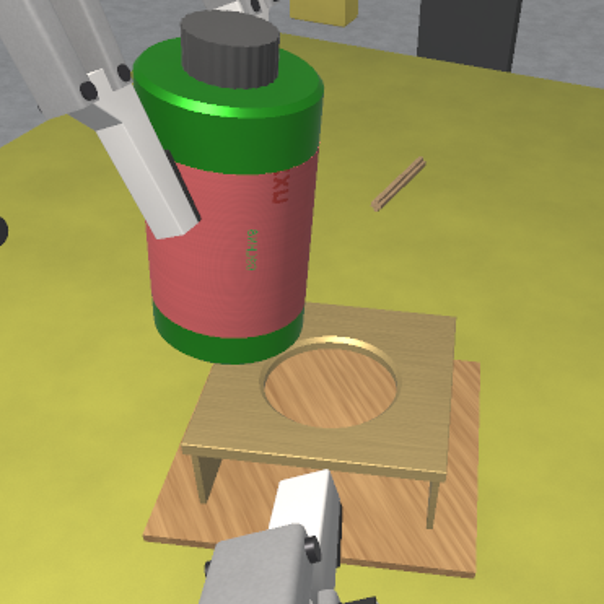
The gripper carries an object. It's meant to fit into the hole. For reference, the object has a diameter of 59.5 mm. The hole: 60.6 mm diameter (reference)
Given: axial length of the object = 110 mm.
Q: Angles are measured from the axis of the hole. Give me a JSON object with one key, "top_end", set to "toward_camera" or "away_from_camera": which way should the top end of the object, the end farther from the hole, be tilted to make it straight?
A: {"top_end": "away_from_camera"}

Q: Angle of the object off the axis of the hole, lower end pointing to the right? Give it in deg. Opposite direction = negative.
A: -6

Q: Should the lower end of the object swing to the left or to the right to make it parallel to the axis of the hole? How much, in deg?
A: 6 deg right

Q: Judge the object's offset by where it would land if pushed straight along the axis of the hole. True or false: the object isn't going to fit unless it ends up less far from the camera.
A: False

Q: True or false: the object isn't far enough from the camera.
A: True

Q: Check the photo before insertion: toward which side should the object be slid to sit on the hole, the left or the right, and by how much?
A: The right, 41.6 mm

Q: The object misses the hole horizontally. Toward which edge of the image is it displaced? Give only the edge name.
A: left
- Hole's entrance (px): (330, 379)
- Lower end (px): (229, 320)
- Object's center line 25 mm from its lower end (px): (230, 267)
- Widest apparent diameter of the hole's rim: 134 px
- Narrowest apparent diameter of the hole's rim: 86 px
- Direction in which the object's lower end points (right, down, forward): [-0.15, 0.67, 0.73]
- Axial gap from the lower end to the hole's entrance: 36.4 mm
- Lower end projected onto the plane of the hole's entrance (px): (237, 388)
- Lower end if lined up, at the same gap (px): (330, 311)
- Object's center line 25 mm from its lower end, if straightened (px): (223, 266)
